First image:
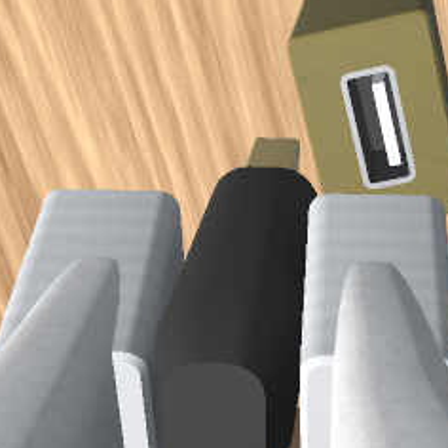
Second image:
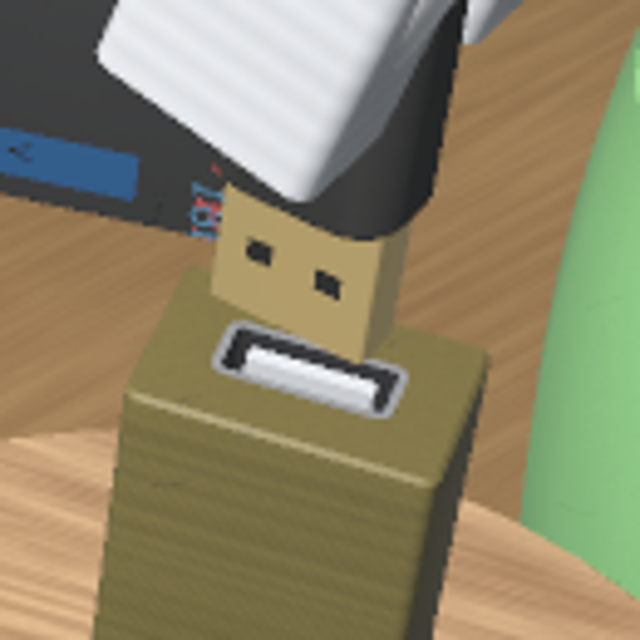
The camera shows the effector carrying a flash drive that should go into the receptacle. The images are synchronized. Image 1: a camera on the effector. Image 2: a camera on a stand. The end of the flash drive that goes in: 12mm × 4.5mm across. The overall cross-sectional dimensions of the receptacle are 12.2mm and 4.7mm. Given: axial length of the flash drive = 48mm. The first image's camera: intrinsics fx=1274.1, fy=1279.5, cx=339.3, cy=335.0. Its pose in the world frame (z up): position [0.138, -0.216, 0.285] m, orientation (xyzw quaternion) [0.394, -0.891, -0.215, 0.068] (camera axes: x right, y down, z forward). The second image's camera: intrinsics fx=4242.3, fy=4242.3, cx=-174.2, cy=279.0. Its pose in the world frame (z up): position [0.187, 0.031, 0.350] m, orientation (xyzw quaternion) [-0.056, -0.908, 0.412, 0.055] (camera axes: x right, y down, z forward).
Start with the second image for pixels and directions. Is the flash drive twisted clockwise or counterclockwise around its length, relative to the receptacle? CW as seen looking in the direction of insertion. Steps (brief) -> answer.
Across its leading end, its midline runs from (224, 278) to (376, 351)
Matched to the receptacle, that would run from (216, 290) to (384, 339)
So it's rolled about 14° clockwise
So: Clockwise

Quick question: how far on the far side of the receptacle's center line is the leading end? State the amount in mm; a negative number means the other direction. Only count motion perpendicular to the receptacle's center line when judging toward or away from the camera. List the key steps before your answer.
The second image: leading end at (300, 314), receptacle at (309, 370)
The first image: leading end at (277, 194), receptacle at (378, 128)
Let g be the gap along the axis, d the offset away from the second image's camera, and s the offset to the right in the second image
s ≈ -1.3 mm
In the second image it looks 3.6 mm out along the axis: 0.75 g + 0.66 d = 3.6
In the first image it looks -9.9 mm across the axis (right is positive): 0.9 d + 0.44 s = -9.9
Solving: g = 13.9 mm, d = -10.4 mm
So: -10.4

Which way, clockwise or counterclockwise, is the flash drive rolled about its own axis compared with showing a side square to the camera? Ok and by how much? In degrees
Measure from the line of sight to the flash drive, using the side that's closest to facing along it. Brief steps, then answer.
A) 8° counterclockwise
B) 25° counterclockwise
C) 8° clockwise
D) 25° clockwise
Across its leading end, its midline runs from (224, 278) to (376, 351)
Square to the camera, that would run from (212, 300) to (387, 329)
So it's rolled about 25° clockwise
So: D
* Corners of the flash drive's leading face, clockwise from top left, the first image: (255, 136), (299, 138), (299, 249), (256, 247)
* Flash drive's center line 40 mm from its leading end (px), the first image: (229, 373)
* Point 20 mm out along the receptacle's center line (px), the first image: (374, 188)
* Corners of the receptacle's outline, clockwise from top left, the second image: (238, 326), (400, 373), (382, 414), (219, 366)
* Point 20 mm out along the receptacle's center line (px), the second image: (347, 155)
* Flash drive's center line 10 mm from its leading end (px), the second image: (318, 202)
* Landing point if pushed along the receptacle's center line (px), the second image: (275, 463)
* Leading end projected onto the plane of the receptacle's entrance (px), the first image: (289, 152)

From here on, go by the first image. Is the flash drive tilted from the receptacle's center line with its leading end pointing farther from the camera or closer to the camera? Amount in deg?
0°
